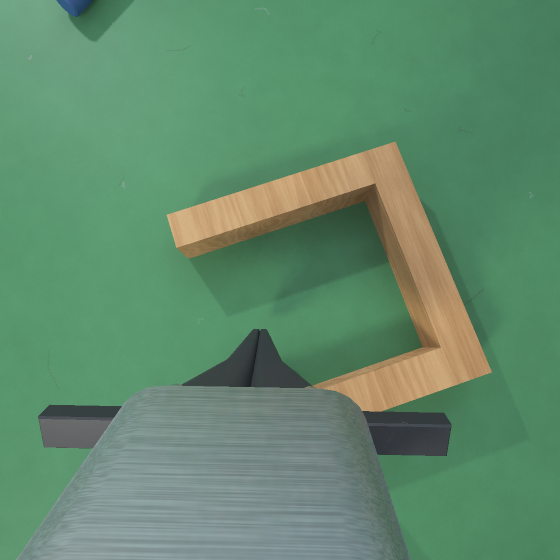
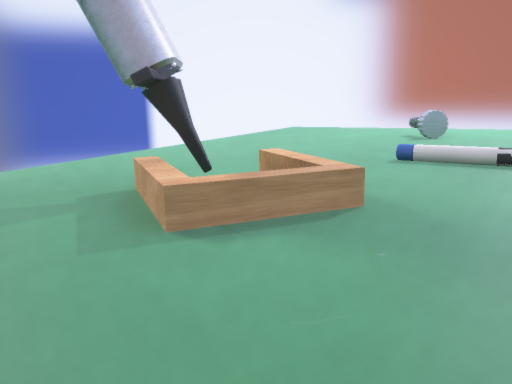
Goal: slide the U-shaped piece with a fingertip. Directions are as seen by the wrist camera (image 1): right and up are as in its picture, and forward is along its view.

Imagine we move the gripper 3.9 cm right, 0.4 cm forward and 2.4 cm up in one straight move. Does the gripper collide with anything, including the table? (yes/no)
no

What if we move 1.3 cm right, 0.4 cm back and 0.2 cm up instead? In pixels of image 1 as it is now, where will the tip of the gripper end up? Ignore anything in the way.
(291, 329)

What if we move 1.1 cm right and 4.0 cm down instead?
(285, 429)
